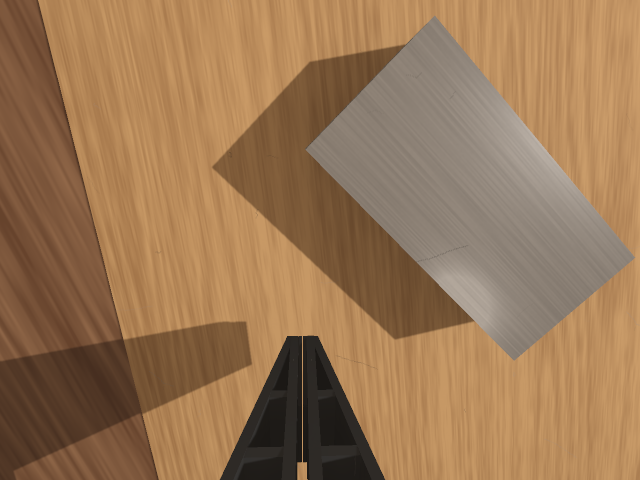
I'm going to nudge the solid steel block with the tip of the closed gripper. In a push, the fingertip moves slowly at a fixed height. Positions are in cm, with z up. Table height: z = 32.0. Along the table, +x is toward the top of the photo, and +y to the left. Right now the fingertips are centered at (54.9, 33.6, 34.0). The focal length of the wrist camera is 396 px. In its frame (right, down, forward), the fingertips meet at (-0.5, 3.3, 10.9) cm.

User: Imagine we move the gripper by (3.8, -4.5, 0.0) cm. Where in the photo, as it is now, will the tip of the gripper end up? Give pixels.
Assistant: (477, 223)

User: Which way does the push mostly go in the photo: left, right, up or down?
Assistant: right

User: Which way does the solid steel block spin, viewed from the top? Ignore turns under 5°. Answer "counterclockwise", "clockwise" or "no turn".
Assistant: counterclockwise
